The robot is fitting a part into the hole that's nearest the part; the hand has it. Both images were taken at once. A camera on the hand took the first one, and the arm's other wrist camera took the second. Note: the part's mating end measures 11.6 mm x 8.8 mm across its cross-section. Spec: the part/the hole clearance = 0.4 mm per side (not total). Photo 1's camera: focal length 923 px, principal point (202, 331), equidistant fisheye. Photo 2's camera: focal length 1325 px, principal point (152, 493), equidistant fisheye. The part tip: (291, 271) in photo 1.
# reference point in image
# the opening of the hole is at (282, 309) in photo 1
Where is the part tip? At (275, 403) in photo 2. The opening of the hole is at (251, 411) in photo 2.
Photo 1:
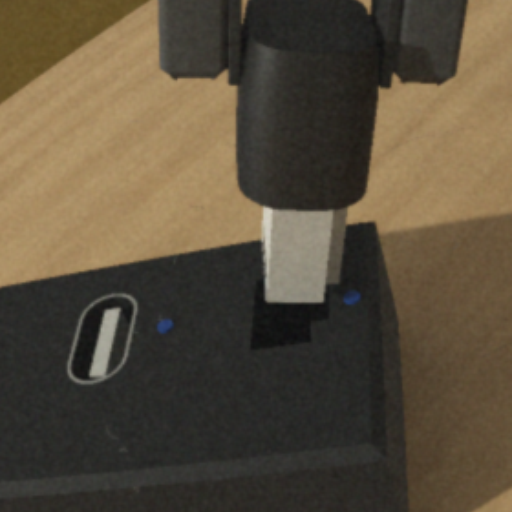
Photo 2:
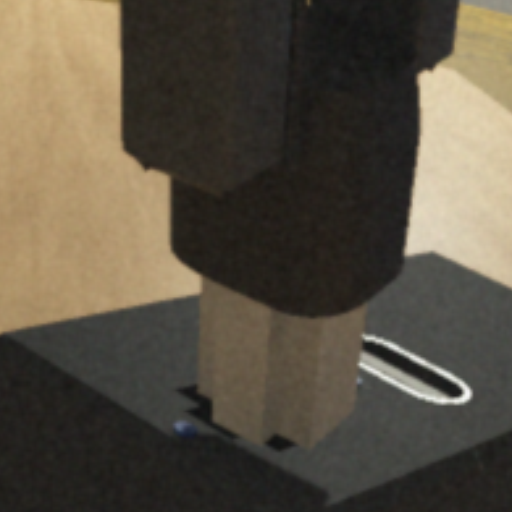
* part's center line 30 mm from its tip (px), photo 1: (307, 48)
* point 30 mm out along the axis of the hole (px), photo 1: (207, 103)
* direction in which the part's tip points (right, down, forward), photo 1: [0.00, 0.72, 0.69]
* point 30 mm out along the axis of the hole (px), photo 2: (332, 83)
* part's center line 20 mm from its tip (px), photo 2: (290, 201)
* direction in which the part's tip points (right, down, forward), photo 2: [0.00, 0.72, 0.69]
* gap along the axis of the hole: 2.8 mm
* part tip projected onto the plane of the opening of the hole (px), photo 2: (267, 432)
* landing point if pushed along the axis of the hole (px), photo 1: (296, 288)

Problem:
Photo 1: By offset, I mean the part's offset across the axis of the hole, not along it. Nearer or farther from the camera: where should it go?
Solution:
nearer

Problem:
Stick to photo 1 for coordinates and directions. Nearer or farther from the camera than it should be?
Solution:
farther

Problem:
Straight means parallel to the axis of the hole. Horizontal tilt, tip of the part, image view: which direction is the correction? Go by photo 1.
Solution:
Right

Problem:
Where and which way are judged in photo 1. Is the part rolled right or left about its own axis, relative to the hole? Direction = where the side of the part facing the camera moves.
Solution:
right

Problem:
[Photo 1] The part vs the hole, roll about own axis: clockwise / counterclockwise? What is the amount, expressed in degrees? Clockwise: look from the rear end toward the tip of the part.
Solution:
counterclockwise, 6 degrees

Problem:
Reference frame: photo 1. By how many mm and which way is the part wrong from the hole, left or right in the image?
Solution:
2.5 mm right

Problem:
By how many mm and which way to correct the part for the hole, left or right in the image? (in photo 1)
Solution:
2.5 mm left

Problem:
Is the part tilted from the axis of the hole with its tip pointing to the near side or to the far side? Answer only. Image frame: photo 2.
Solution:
far side

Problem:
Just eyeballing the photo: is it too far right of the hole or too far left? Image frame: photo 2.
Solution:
It's too far right.

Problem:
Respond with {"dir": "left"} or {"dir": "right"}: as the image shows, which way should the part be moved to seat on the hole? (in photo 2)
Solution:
{"dir": "left"}
